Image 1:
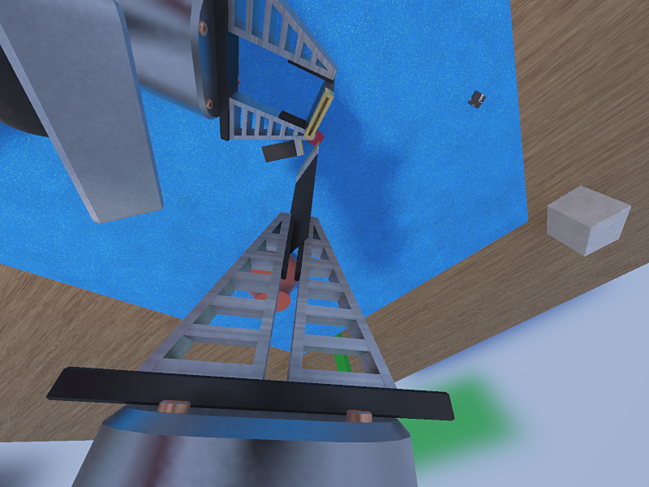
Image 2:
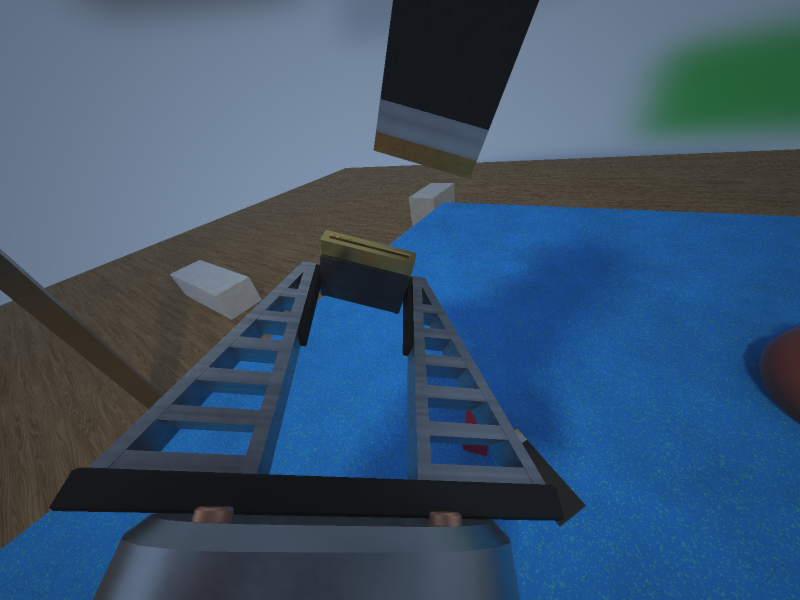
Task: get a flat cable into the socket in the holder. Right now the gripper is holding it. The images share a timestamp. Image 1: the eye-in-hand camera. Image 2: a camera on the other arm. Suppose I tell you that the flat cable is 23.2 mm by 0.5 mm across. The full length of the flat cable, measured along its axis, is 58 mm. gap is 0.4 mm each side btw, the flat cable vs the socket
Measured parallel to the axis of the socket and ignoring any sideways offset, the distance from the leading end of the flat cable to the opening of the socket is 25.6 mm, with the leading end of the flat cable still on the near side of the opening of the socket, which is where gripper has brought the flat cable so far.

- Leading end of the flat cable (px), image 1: (307, 158)
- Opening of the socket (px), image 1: (317, 118)
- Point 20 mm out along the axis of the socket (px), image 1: (314, 138)
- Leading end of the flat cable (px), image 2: (421, 164)
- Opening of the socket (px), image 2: (369, 246)
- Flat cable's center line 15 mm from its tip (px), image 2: (441, 84)
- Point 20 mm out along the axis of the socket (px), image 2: (380, 179)
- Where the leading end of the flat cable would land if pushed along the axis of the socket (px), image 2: (399, 252)
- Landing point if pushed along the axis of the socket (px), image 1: (311, 131)
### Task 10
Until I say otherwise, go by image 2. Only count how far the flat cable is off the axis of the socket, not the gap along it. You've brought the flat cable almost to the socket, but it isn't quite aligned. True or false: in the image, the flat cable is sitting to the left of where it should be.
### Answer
False
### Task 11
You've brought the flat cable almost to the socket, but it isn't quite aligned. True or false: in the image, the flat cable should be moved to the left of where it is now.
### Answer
True
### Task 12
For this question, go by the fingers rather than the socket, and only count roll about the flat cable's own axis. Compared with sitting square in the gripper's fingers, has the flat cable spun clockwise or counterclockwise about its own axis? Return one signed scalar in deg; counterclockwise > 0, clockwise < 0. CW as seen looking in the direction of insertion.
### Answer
-22
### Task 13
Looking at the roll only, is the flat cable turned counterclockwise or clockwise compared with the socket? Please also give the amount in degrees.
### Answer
Clockwise, 5°
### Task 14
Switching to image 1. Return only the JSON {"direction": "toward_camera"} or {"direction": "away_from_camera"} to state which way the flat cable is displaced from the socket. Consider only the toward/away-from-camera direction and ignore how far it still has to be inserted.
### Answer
{"direction": "away_from_camera"}
